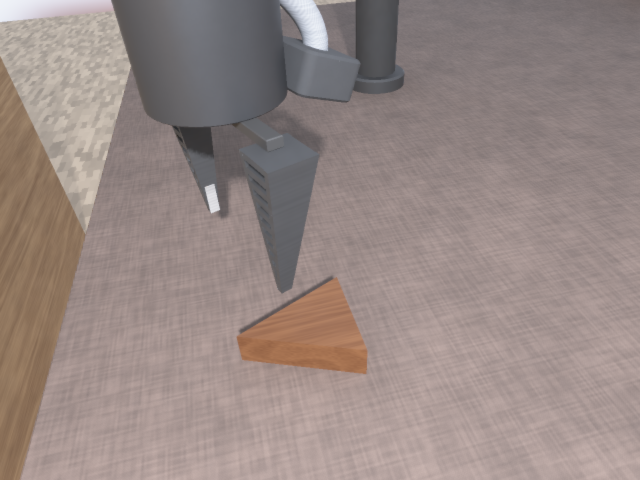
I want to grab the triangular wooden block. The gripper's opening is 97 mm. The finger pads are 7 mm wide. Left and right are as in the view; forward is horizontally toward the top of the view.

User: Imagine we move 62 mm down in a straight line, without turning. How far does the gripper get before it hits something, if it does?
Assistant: About 43 mm
